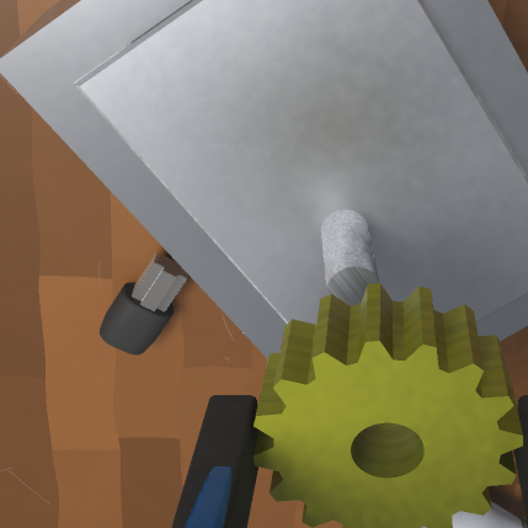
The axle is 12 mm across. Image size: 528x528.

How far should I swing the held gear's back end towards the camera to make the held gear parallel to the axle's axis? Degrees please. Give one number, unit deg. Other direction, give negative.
-1

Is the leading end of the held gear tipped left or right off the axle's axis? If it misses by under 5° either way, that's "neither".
right

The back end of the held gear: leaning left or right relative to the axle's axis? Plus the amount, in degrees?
left, 7°

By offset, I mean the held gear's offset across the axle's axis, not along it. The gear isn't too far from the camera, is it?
Yes, it is.

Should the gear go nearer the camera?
Yes
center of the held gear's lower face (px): [387, 386]
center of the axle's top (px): [353, 289]
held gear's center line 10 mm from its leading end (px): [387, 422]
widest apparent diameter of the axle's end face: 53 px
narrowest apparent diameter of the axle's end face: 45 px
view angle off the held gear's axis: 39°
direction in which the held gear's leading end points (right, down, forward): [0.00, -0.48, 0.88]
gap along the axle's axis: 33.1 mm
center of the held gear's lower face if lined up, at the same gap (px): [369, 384]
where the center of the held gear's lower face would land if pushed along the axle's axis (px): [369, 291]
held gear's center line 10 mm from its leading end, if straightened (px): [394, 422]
